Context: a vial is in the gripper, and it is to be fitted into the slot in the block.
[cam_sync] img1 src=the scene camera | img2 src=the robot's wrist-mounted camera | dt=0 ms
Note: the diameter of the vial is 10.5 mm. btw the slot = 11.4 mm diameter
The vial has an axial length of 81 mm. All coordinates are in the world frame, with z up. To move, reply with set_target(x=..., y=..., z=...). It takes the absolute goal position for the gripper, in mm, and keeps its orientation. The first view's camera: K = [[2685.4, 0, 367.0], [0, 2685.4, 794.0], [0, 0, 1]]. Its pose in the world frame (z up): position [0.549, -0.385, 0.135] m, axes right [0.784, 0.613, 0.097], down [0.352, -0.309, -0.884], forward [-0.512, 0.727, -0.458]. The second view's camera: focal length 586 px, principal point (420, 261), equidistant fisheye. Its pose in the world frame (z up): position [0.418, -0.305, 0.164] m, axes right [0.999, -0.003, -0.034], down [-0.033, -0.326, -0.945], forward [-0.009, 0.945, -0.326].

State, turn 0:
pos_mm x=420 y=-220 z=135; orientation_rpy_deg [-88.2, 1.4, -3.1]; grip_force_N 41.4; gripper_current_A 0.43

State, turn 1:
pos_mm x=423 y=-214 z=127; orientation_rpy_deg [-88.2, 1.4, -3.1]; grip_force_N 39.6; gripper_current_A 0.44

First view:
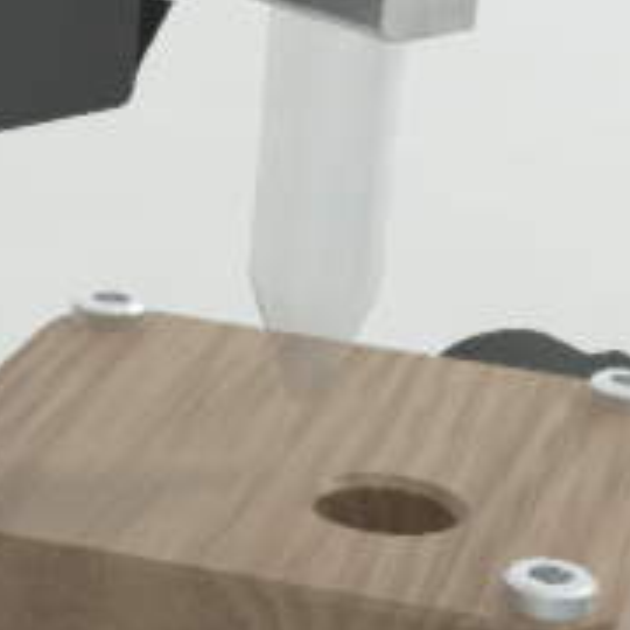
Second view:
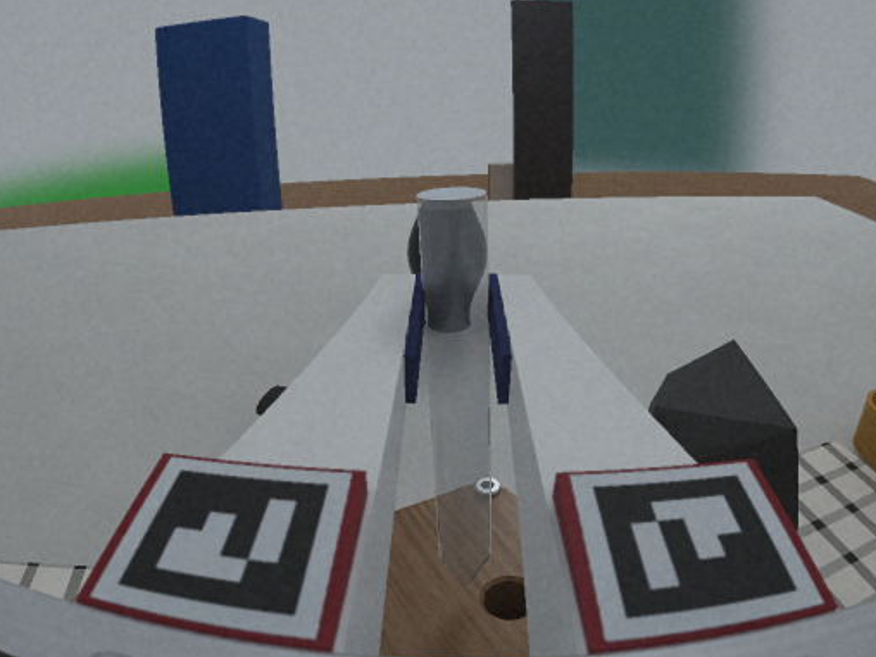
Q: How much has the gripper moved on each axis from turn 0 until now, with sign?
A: x=3 y=6 z=-8
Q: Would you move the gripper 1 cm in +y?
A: set_target(x=423, y=-204, z=127)
